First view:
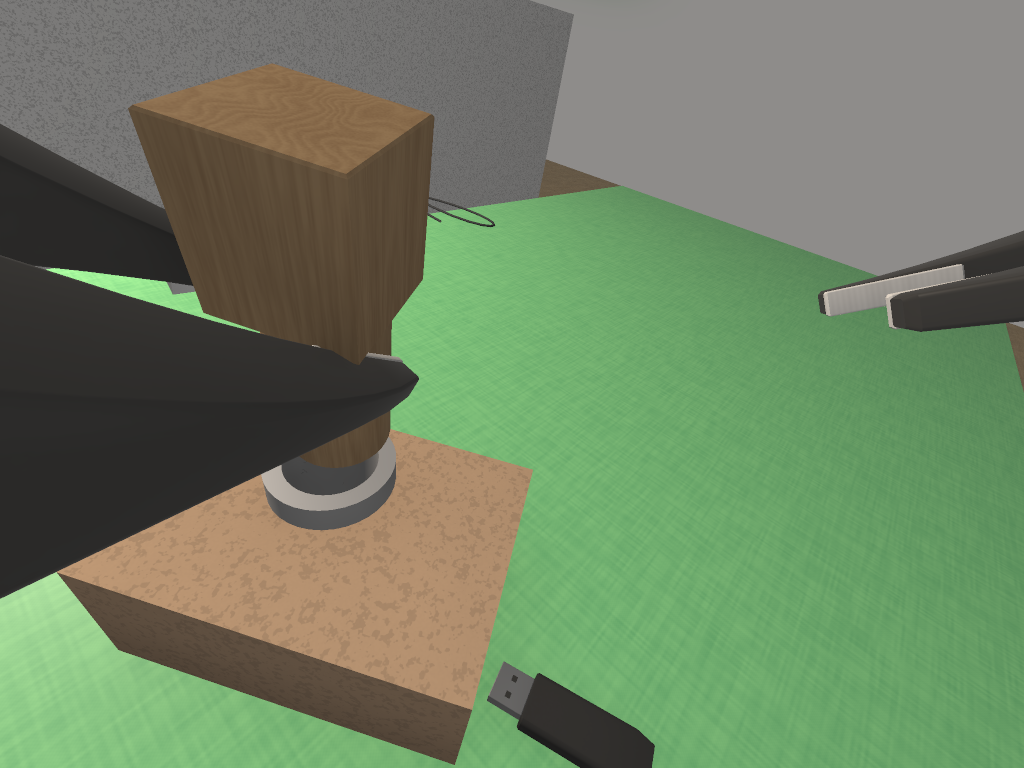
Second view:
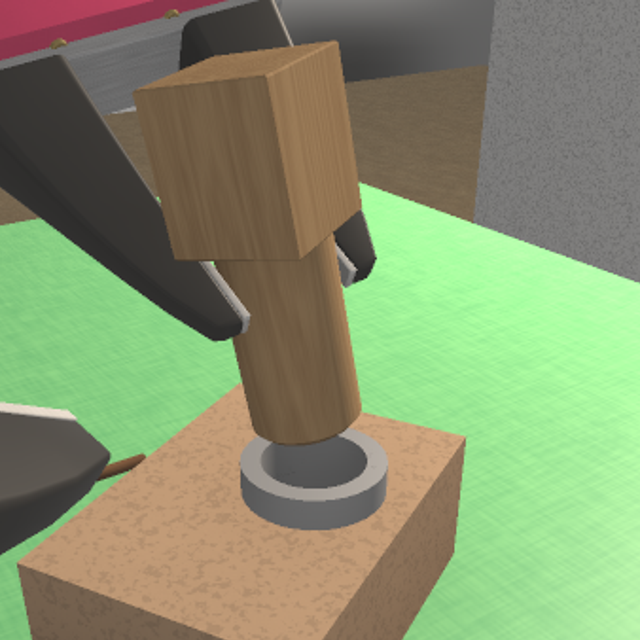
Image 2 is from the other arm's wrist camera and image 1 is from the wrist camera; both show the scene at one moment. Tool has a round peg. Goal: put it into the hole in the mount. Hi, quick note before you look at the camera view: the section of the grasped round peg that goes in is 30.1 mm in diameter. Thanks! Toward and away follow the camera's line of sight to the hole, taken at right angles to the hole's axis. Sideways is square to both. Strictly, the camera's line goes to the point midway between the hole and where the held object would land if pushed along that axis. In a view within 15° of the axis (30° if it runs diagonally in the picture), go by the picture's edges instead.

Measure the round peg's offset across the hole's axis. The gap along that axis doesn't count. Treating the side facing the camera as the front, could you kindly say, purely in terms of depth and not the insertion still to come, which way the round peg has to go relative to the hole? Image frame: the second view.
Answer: Toward the back

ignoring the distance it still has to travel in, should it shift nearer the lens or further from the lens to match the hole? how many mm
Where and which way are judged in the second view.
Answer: further from the lens, 3.9 mm

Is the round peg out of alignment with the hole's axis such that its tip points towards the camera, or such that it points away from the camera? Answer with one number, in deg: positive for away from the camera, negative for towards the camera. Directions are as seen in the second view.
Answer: 0

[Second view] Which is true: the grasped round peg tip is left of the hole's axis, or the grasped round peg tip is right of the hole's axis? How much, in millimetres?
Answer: Left, 1.7 mm

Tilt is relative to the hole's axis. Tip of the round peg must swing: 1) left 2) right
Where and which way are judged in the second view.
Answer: 1
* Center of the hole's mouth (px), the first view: (331, 458)
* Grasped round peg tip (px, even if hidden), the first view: (341, 430)
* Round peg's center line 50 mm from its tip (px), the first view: (326, 304)
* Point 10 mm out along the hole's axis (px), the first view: (329, 437)
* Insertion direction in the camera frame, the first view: [-0.17, 0.79, 0.59]
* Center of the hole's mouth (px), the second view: (313, 459)
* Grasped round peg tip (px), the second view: (307, 420)
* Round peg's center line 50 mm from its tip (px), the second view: (272, 244)
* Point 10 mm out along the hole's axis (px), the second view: (314, 428)
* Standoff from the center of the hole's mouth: 14.7 mm
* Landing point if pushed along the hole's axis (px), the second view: (307, 466)
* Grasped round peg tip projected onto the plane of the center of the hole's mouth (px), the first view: (343, 462)

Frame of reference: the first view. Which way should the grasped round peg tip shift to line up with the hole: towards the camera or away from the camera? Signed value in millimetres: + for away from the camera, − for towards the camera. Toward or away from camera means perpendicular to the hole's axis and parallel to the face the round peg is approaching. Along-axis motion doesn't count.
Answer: 2.1

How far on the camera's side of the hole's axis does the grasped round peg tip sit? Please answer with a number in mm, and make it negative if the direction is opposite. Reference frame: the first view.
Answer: 2.1
